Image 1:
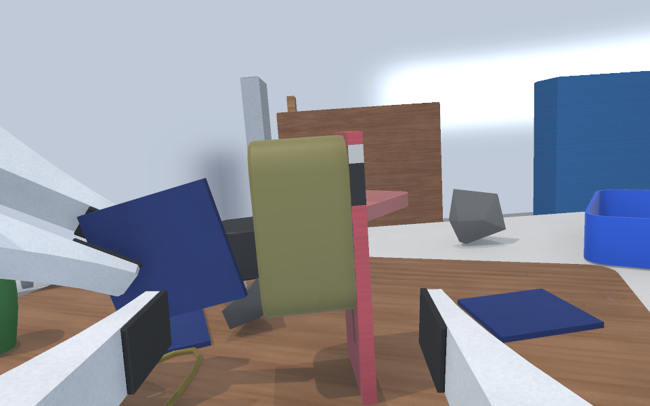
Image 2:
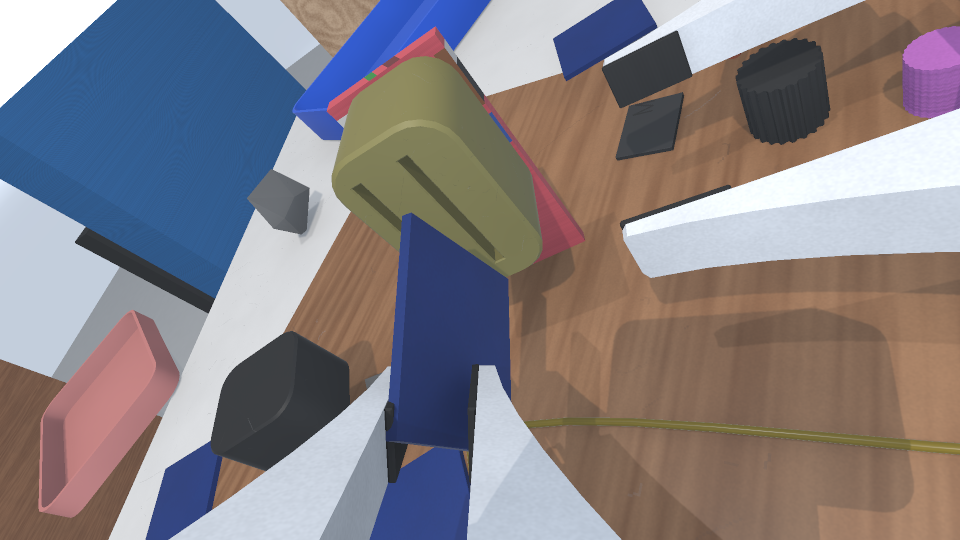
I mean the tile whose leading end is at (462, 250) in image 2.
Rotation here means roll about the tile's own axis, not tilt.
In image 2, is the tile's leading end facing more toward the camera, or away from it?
away

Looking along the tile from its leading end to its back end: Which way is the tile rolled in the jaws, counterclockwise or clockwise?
clockwise
